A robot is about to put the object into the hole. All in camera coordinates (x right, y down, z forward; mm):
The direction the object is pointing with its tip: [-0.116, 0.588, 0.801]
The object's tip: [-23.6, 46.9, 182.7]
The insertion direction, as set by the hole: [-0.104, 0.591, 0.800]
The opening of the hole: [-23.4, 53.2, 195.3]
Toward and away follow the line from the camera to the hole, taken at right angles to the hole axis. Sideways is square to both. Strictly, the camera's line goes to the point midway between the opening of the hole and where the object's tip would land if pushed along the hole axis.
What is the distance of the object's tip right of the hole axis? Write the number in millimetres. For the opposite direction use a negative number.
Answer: -2
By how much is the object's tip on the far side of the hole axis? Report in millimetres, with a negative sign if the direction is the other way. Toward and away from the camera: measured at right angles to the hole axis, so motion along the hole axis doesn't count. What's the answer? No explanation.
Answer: -2
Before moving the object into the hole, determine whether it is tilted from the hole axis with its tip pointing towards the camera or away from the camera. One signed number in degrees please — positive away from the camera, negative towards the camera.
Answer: 0.2
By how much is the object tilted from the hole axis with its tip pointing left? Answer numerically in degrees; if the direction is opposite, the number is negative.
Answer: 0.7
